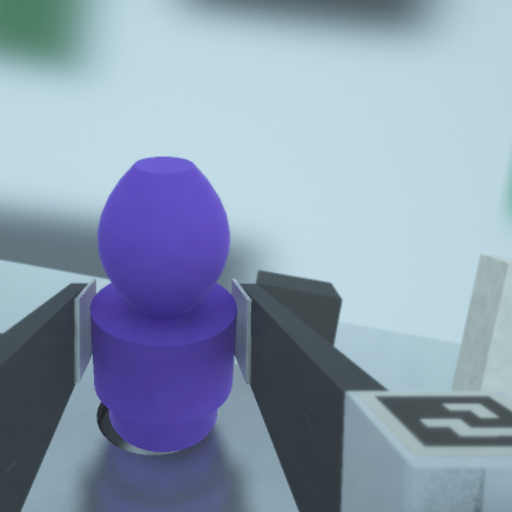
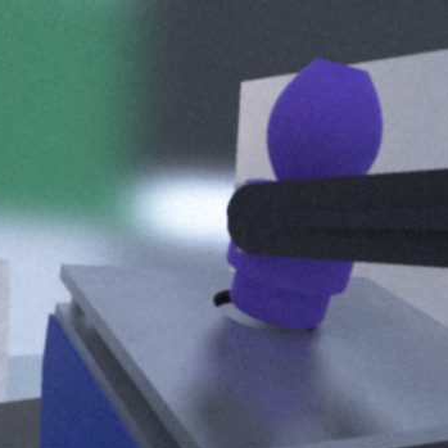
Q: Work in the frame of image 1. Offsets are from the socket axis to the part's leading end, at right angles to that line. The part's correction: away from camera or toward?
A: Away from the camera.

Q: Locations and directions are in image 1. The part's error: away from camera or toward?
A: Toward the camera.

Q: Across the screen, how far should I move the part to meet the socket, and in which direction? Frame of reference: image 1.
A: 3 mm to the left

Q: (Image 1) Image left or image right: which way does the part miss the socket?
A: Image right
